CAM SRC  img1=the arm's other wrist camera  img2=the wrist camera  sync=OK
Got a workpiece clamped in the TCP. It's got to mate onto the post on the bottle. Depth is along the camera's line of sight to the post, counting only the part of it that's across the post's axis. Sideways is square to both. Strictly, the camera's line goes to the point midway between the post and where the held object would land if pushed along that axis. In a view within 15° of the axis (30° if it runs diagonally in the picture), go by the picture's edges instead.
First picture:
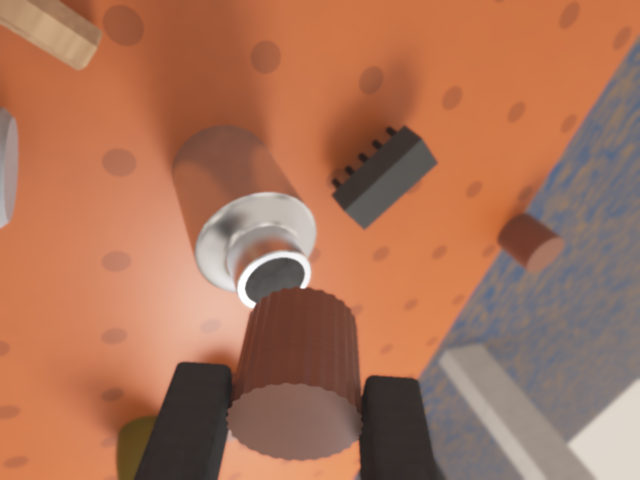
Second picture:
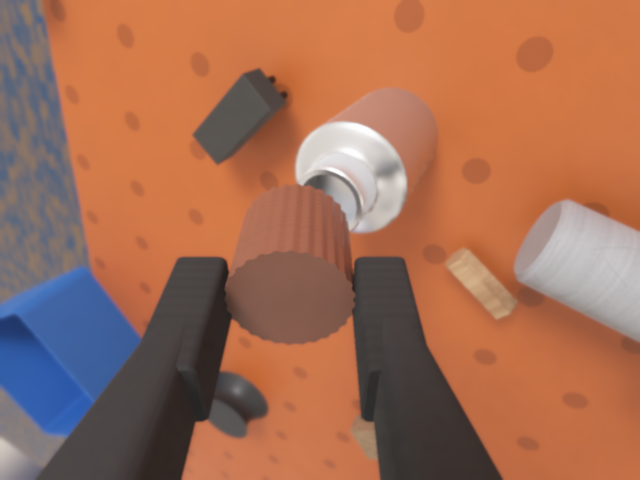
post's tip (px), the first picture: [275, 282]
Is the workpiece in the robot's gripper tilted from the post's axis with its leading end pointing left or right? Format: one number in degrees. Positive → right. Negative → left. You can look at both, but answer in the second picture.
-21.5
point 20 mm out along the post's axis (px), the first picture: [301, 337]
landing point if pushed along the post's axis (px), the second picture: [323, 201]
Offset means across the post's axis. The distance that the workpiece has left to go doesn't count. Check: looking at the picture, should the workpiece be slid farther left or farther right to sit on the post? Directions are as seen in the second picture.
Farther right
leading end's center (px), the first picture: [302, 327]
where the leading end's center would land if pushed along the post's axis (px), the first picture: [279, 281]
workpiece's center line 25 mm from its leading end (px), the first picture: [294, 421]
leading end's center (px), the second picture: [295, 230]
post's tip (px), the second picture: [327, 203]
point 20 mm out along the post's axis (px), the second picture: [295, 237]
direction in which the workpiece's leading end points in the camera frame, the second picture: [0.00, -0.59, 0.81]
